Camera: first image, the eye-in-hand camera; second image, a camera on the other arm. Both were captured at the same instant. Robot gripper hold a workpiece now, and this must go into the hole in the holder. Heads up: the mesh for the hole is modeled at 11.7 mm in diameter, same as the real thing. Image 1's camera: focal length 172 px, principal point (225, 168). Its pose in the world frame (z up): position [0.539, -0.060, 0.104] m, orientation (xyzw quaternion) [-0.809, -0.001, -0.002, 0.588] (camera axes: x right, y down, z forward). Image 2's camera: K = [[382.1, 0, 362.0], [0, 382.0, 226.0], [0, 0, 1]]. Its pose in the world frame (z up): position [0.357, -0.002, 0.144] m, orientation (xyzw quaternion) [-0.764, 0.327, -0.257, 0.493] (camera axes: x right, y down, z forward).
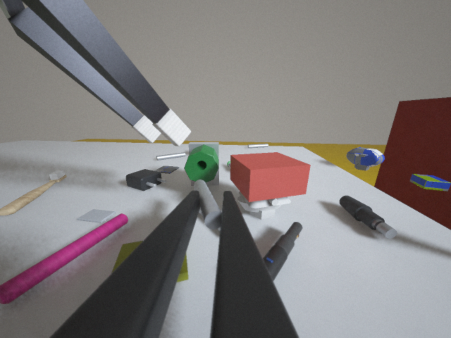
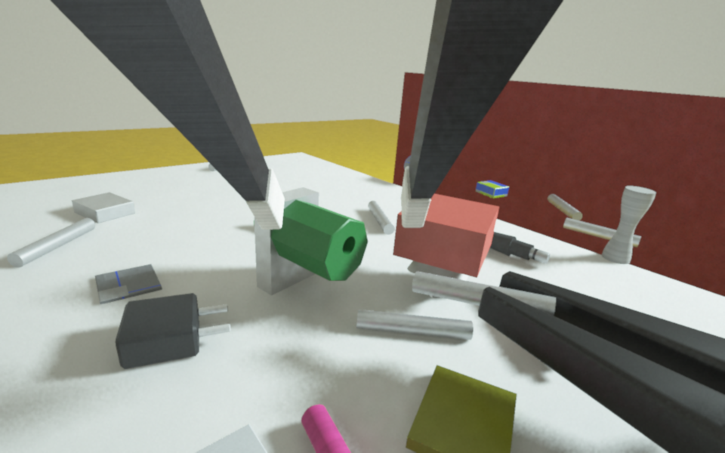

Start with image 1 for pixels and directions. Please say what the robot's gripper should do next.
Swing the workpiece's rear end 11° left and 9° to the far side, pivoting on its tip. Shift the workpiece 3.6 mm left and 5.2 mm to the near side. Then push it straight in.
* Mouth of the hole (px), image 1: (201, 165)
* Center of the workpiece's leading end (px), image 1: (199, 185)
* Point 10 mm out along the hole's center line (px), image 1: (201, 167)
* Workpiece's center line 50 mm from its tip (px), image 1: (209, 207)
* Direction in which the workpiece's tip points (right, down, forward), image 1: [-0.26, -0.20, 0.94]
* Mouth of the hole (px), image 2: (349, 245)
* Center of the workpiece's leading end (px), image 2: (415, 281)
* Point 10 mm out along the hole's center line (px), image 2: (362, 251)
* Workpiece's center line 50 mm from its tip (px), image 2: (514, 301)
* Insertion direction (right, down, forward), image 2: [-0.78, -0.29, 0.55]
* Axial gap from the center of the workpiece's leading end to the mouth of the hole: 45.8 mm
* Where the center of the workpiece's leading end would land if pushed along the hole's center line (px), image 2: (350, 253)
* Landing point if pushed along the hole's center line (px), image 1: (203, 170)
